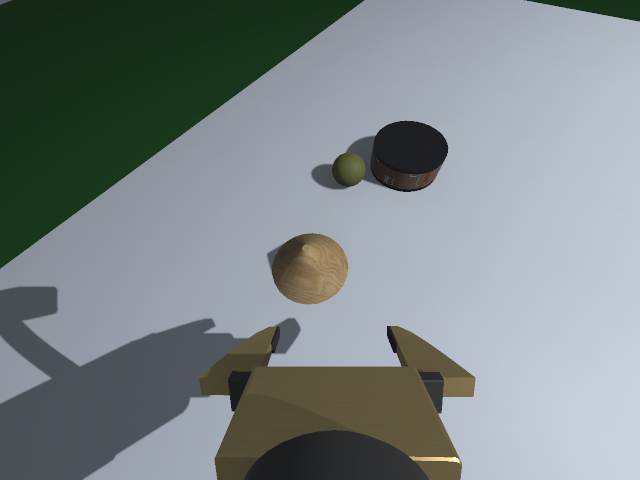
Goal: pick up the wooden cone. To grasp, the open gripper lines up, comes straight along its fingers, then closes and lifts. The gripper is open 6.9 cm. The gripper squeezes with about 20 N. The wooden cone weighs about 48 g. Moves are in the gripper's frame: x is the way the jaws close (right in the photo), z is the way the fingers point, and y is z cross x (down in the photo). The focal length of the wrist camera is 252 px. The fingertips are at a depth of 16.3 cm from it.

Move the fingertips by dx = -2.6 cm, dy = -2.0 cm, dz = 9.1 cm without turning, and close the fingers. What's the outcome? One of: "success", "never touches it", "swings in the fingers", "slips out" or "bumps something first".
slips out

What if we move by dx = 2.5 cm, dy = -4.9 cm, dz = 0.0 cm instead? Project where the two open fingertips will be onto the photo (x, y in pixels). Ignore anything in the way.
(316, 257) and (431, 255)

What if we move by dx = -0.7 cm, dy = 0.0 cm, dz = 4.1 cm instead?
(281, 303) and (367, 302)

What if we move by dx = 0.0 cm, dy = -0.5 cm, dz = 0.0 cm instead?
(279, 324) and (387, 324)

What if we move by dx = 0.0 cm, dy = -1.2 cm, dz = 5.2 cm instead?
(291, 283) and (373, 282)

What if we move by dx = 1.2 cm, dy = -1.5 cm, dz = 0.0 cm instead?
(297, 309) and (407, 308)

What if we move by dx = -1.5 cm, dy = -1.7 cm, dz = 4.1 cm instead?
(270, 283) and (357, 281)

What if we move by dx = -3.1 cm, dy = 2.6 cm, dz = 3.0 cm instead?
(249, 340) and (337, 340)

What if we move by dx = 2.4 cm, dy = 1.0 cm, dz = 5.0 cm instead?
(319, 309) and (402, 308)
